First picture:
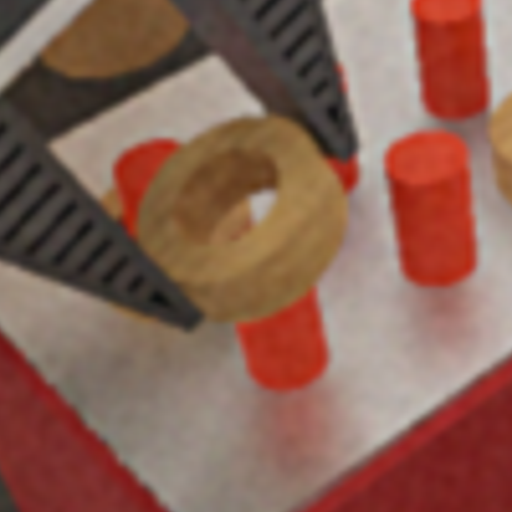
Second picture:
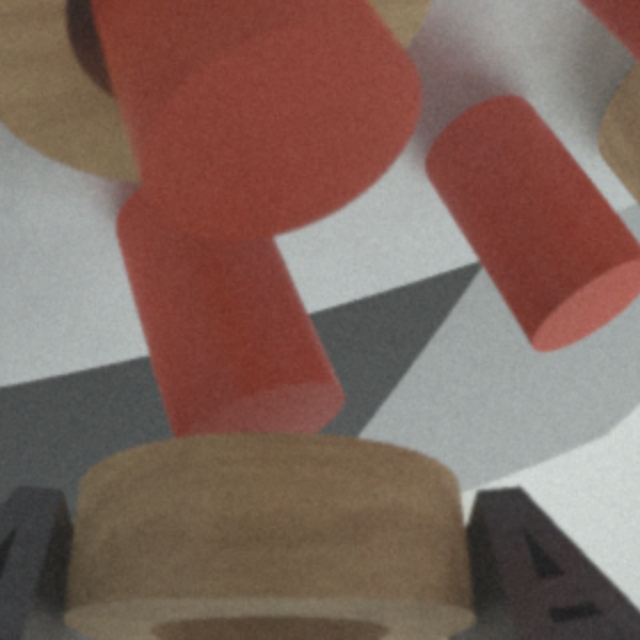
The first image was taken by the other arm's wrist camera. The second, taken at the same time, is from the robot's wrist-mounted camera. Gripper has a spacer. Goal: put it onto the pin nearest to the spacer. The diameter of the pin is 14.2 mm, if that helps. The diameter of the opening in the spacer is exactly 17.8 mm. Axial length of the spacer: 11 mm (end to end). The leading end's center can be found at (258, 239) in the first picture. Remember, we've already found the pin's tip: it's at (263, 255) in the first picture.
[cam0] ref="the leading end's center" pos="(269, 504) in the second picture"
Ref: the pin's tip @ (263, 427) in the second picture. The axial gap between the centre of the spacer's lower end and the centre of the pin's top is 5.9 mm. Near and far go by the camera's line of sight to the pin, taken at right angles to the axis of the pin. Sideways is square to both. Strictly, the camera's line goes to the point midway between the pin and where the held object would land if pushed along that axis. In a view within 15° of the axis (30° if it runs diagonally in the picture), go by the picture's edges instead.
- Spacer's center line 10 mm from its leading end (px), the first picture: (228, 200)
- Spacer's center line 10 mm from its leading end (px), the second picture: (269, 622)
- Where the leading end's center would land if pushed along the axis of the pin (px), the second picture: (246, 443)
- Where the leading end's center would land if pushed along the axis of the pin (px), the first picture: (265, 267)
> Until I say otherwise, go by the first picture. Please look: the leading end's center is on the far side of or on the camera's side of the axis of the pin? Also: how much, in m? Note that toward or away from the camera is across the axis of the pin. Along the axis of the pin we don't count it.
Camera's side, 0.0028 m
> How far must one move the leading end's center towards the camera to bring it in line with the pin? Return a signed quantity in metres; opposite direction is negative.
-0.0028
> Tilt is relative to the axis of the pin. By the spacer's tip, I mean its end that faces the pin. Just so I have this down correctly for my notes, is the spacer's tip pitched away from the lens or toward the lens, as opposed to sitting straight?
Away
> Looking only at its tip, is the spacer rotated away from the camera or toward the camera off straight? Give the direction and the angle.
Away from the camera, 8°
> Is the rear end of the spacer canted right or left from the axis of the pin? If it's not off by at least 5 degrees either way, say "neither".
Left
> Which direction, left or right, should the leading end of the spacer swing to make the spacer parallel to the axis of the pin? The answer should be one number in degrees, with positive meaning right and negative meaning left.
-18
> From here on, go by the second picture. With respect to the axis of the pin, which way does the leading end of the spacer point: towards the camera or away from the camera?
Away
